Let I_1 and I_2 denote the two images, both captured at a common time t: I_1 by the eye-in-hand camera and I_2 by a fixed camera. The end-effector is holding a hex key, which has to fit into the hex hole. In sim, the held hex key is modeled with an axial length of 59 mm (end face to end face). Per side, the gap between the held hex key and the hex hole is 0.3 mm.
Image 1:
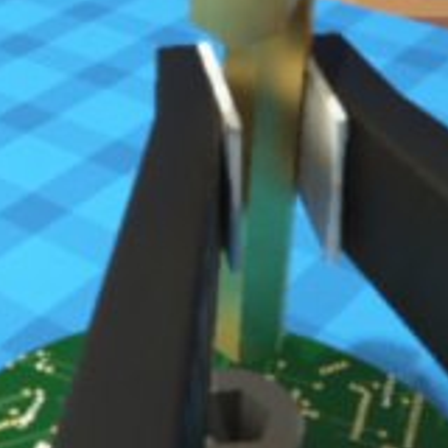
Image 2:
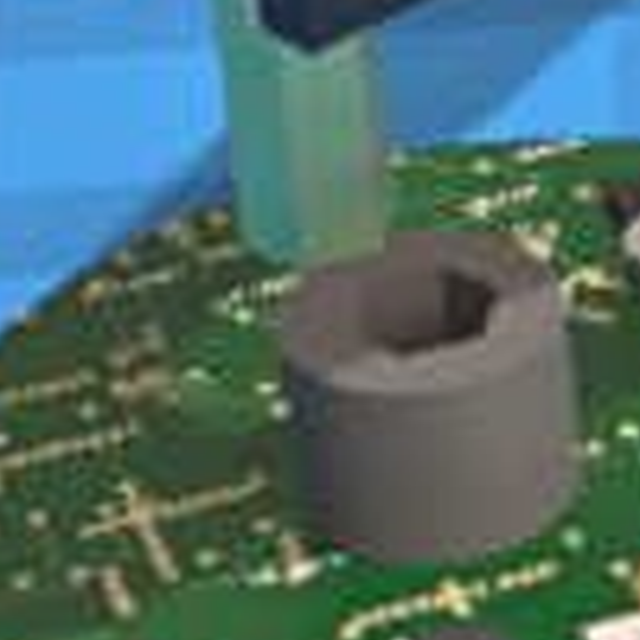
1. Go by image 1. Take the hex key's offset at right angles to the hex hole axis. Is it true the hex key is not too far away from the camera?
No
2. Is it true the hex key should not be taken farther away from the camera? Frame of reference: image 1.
Yes
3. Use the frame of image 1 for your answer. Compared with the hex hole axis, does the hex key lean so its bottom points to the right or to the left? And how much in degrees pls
0°
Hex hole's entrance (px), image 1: (230, 416)
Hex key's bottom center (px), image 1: (245, 342)
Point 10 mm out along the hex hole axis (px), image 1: (235, 353)
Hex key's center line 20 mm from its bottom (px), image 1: (255, 208)
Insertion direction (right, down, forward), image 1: [0.03, 0.88, 0.48]
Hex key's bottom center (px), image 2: (320, 233)
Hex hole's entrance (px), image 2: (419, 310)
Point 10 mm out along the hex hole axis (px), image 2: (404, 174)
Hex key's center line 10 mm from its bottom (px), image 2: (304, 95)
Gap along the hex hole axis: 0.0074 m
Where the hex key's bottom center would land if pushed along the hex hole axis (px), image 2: (332, 333)
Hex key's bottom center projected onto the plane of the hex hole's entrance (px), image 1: (242, 386)
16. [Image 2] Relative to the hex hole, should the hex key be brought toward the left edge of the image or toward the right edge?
It should be brought toward the right edge.
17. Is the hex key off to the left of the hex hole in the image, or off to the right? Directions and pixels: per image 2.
It's off to the left.
